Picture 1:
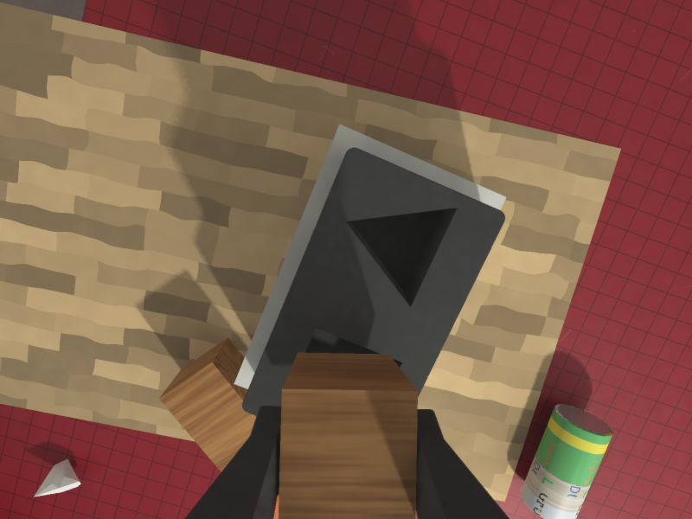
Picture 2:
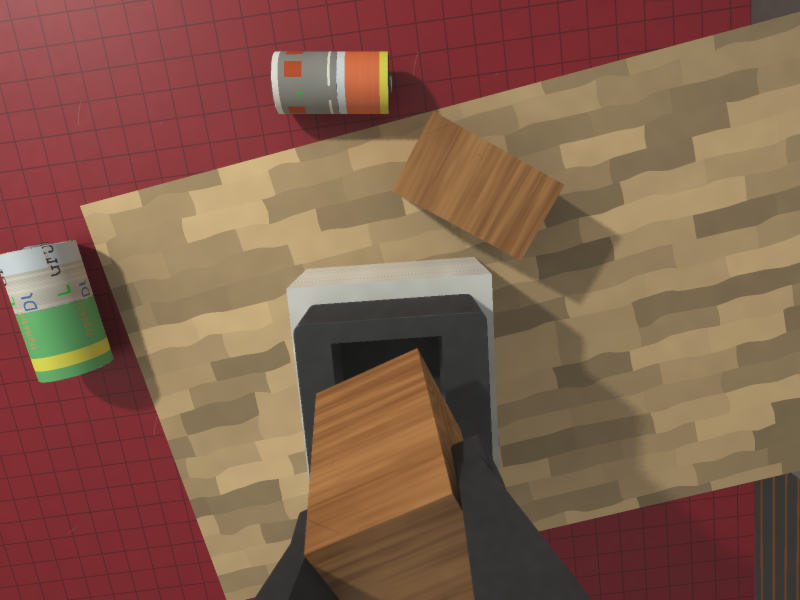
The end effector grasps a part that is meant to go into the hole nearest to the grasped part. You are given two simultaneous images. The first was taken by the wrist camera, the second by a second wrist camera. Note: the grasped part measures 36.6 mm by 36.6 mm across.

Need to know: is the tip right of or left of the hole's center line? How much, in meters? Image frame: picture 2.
0.000 m
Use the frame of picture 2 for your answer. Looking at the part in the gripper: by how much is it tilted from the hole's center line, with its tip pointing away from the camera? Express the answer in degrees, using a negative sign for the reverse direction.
-13.1
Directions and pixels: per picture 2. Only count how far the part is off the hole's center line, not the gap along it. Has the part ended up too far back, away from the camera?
Yes
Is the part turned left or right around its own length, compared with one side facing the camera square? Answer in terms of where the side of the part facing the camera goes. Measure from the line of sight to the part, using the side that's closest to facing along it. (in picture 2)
Left
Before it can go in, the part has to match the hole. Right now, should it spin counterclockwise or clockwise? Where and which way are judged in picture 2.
clockwise
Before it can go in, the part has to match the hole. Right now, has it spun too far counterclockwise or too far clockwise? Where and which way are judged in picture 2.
counterclockwise
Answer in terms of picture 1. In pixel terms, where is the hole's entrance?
(341, 385)
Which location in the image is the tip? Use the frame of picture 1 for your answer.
(342, 399)
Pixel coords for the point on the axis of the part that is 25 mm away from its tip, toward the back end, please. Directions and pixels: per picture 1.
(344, 417)
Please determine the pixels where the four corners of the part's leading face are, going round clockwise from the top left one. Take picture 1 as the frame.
(297, 352), (389, 354), (387, 446), (295, 445)
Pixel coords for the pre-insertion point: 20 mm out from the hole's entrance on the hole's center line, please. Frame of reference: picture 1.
(341, 409)
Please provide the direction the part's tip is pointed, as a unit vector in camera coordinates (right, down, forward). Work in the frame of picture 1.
[-0.03, 0.04, 1.00]
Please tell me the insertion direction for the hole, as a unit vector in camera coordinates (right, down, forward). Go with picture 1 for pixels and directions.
[-0.01, -0.21, 0.98]
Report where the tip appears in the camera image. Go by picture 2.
(390, 411)
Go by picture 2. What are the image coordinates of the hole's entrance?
(390, 392)
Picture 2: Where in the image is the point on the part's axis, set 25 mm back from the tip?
(396, 462)
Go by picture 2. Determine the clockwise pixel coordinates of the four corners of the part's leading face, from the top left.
(316, 393), (417, 348), (460, 429), (365, 469)
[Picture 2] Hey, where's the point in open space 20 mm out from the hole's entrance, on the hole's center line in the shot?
(389, 414)
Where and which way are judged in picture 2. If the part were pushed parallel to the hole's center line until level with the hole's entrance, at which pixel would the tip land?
(390, 395)
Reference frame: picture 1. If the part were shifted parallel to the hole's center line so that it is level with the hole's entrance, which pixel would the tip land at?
(342, 382)
